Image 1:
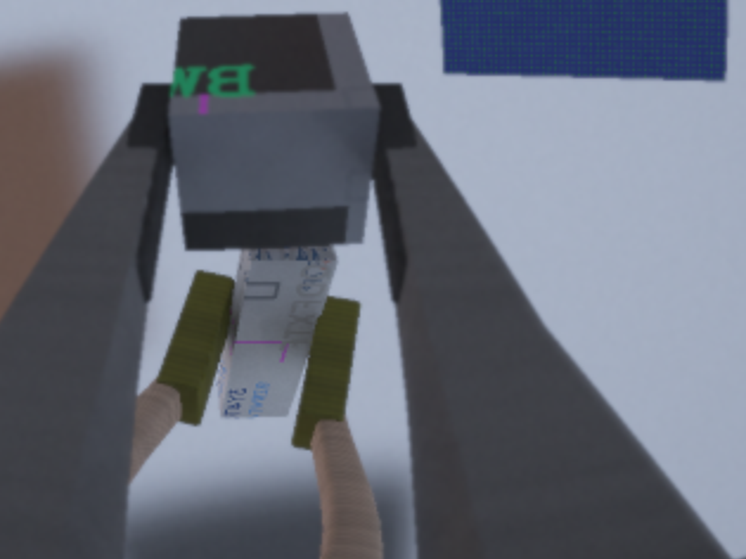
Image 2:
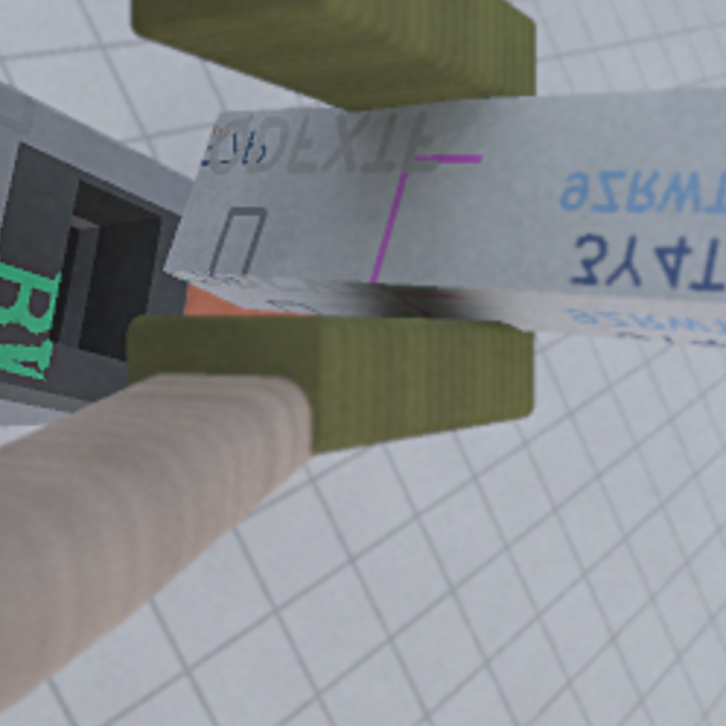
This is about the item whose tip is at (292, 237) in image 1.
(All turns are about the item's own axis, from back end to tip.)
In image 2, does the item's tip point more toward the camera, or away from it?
away
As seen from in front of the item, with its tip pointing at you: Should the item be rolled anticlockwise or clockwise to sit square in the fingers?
clockwise
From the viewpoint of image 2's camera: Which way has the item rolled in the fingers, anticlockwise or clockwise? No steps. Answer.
clockwise
